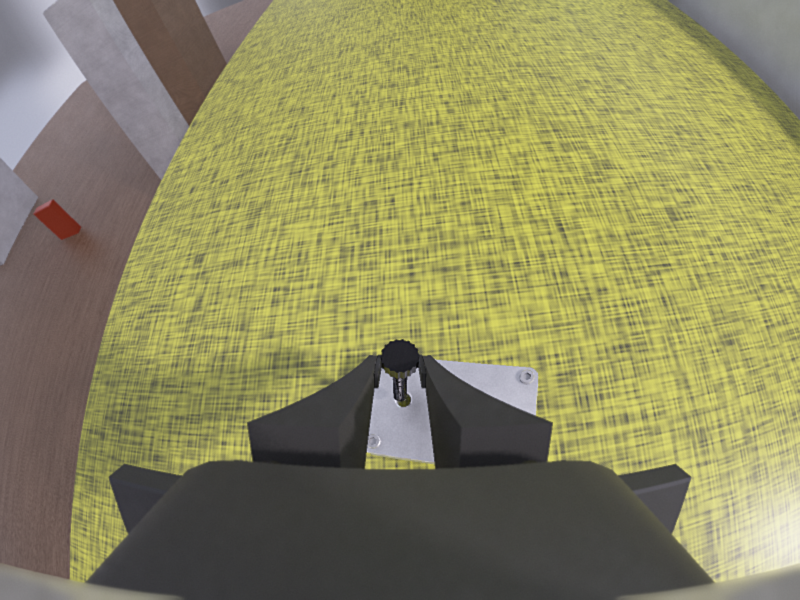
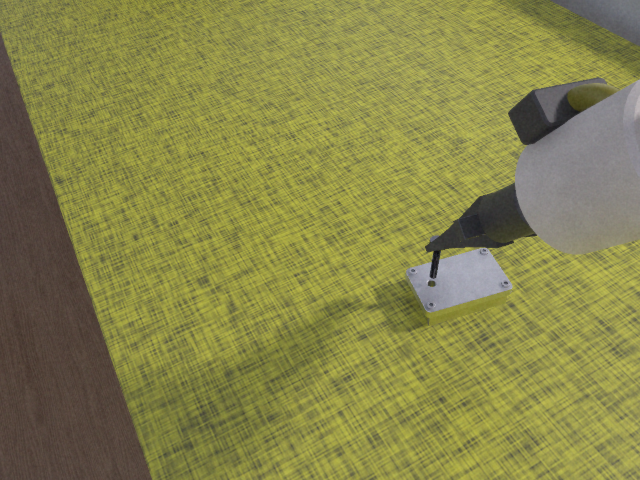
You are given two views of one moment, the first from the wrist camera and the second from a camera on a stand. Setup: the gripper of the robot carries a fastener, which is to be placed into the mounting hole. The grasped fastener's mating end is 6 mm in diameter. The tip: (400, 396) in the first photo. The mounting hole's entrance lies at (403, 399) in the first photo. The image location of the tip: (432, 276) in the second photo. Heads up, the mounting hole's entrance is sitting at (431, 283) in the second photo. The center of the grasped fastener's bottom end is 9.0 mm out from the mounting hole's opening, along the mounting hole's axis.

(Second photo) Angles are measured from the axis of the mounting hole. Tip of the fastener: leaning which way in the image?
Left

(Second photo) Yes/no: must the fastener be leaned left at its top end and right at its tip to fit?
yes

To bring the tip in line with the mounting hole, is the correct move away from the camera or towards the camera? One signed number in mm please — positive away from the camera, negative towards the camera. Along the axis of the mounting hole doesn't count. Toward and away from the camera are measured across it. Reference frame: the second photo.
+0.6

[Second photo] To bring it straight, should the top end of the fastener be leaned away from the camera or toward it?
Lean it 13 degrees toward the camera.

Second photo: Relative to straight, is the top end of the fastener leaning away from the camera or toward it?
It leans 13 degrees away from the camera.
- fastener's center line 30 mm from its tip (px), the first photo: (400, 363)
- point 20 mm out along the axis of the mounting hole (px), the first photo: (395, 387)
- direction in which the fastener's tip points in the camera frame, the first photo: [0.00, 0.62, 0.79]
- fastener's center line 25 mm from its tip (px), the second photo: (437, 251)
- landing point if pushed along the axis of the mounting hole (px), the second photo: (432, 283)
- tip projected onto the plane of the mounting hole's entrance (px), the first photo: (403, 401)
